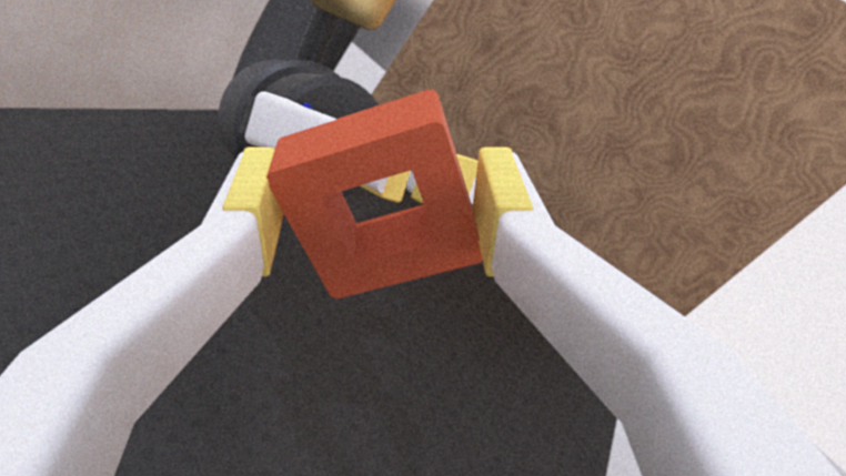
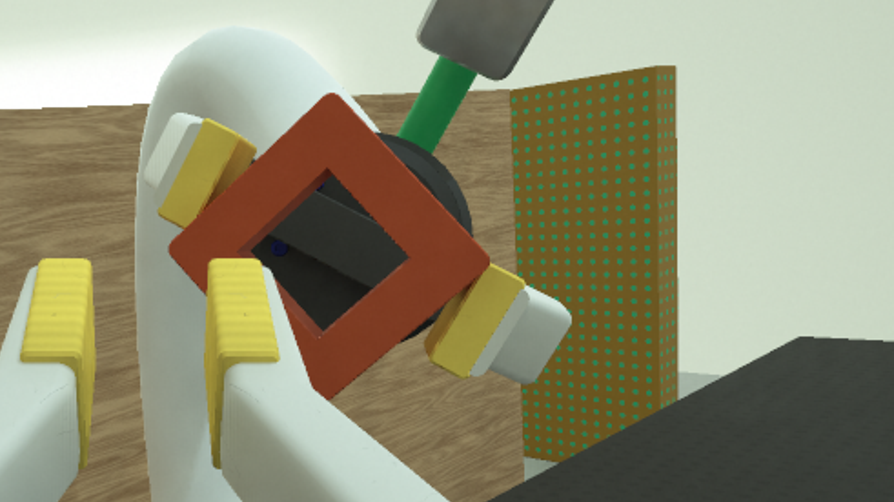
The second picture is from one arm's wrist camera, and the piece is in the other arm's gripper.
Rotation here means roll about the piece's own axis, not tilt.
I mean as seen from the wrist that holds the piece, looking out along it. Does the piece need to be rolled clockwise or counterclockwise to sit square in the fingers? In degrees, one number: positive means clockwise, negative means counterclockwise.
19
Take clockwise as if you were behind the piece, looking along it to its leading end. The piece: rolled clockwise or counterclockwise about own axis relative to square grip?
Counterclockwise
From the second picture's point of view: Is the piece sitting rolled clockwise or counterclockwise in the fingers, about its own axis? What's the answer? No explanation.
Clockwise
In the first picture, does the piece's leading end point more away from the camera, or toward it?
Away
